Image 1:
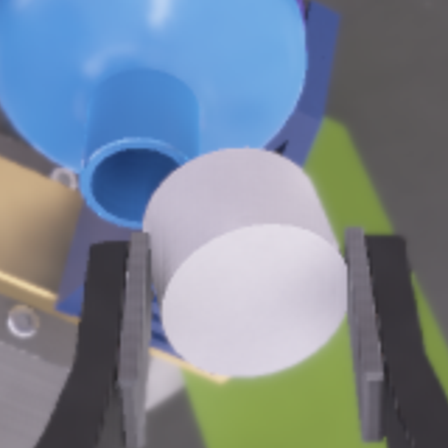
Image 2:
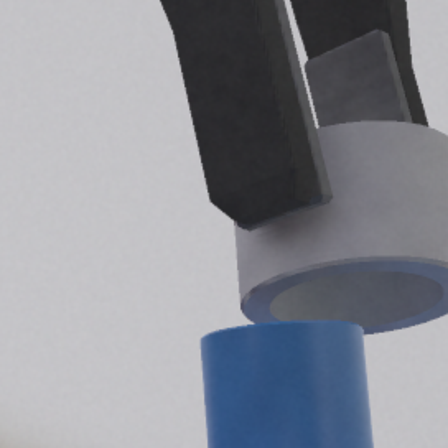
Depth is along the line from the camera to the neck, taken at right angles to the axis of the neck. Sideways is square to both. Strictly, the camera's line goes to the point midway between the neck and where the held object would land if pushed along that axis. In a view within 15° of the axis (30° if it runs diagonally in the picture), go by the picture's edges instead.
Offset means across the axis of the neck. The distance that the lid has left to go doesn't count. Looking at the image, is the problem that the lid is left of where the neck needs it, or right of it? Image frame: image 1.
It's right of it.
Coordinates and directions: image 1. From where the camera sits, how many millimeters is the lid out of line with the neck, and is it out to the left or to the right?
9.1 mm, to the right
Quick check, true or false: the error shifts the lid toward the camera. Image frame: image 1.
False
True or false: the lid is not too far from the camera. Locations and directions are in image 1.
False
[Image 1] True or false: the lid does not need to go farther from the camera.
True
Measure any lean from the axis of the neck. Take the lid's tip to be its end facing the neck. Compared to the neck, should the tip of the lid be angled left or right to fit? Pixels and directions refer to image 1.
Right.
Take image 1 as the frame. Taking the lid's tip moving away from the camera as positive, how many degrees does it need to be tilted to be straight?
-6°
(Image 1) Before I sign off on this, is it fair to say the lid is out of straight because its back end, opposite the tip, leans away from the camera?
No
